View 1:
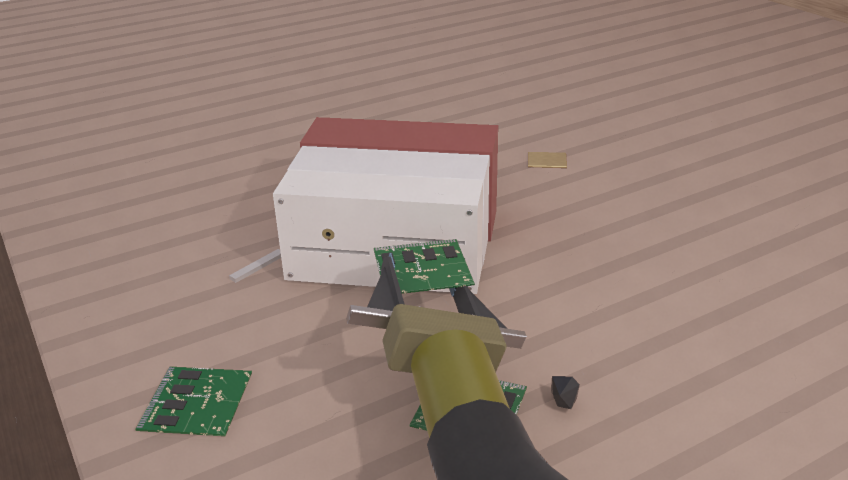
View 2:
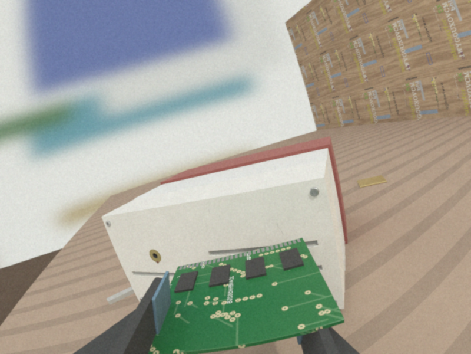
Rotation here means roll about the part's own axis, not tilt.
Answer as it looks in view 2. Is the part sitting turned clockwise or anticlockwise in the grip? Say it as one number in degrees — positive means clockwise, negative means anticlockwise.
-18
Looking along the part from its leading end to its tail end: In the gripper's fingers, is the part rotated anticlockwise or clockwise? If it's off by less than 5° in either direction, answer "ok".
clockwise
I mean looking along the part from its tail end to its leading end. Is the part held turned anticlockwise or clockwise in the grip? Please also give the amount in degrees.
anticlockwise, 18°
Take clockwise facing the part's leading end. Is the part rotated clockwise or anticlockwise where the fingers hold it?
clockwise
